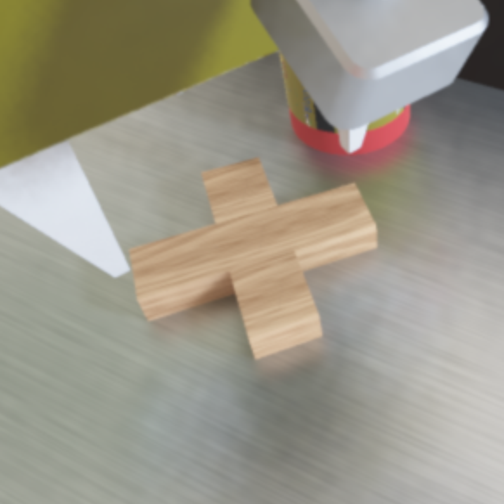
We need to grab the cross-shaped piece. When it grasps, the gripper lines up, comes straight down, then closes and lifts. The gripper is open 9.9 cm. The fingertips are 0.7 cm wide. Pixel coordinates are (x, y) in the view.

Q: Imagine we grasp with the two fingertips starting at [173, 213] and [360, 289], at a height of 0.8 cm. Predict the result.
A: It's held firmly, and lifts cleanly.
